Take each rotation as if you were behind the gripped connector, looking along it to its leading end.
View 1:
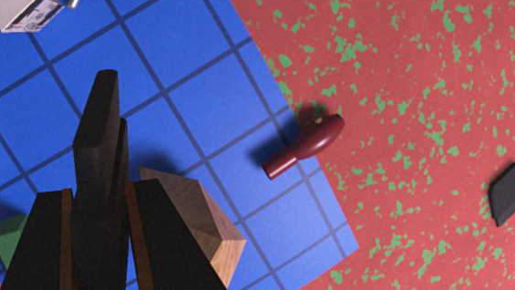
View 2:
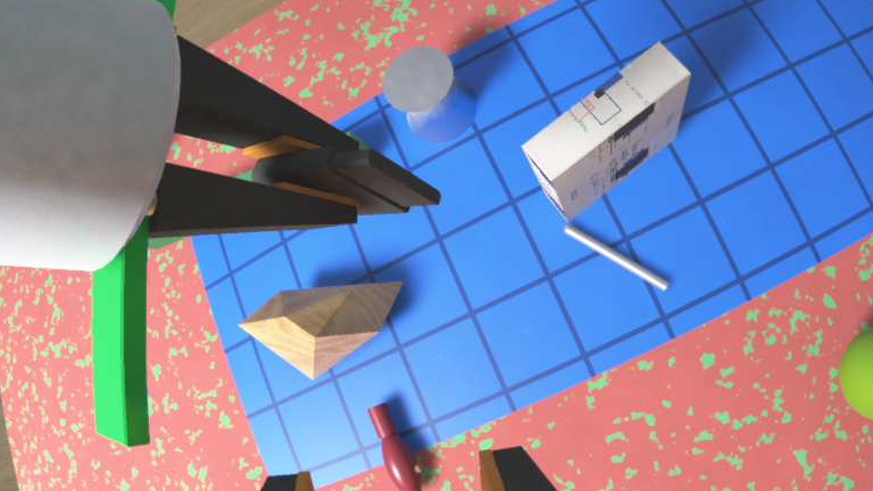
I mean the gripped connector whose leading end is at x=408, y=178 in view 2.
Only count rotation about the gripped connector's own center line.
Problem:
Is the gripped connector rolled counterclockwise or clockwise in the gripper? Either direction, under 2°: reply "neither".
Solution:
Counterclockwise

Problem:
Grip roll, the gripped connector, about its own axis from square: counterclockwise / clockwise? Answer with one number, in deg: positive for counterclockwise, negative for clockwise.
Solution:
8.5

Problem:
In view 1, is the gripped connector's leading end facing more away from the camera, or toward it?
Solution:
Toward
